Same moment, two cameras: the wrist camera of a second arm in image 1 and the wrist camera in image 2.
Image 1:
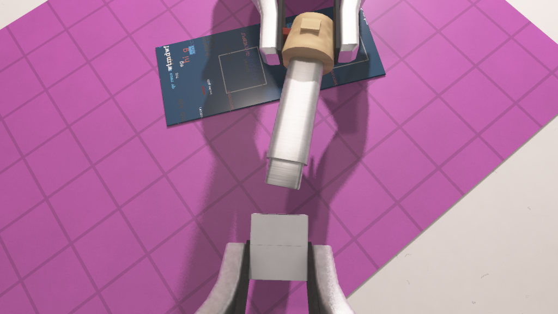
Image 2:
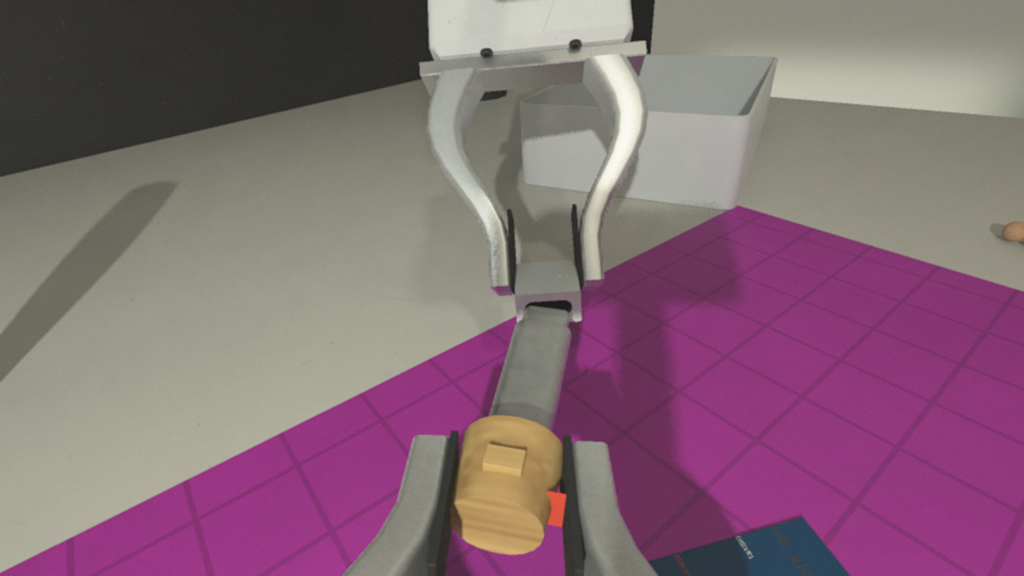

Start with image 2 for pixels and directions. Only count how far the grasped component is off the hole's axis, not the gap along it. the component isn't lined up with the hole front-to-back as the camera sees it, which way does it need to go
back, away from the camera
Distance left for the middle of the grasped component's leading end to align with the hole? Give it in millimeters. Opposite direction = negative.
0
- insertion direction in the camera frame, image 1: [-0.03, 0.98, -0.18]
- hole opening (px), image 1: (279, 214)
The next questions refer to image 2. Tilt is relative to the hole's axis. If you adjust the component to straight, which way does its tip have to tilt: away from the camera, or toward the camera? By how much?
Away from the camera, 2 degrees
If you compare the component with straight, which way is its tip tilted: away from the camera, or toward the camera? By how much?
Toward the camera, 2 degrees
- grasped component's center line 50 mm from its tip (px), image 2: (518, 431)
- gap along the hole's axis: 11 mm
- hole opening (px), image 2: (548, 308)
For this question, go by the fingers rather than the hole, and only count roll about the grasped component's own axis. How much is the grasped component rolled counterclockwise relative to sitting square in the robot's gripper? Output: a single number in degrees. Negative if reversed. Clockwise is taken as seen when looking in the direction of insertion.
0
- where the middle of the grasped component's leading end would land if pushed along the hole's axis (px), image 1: (280, 214)
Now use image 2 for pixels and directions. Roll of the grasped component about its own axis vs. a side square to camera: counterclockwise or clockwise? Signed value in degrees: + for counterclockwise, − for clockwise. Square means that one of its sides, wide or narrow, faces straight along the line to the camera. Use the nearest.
8
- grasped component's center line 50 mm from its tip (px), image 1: (304, 74)
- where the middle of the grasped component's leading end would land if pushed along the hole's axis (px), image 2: (546, 295)
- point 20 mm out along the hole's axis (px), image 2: (550, 342)
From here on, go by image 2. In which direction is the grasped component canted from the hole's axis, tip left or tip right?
right
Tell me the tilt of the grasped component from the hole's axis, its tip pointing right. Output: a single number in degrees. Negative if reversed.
10
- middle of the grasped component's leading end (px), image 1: (281, 186)
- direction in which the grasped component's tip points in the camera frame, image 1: [-0.20, 0.96, -0.21]
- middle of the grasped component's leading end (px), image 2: (547, 313)
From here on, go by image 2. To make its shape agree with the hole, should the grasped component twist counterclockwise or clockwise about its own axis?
counterclockwise
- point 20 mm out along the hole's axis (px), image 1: (281, 166)
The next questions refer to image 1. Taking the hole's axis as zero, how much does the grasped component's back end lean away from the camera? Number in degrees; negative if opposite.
2
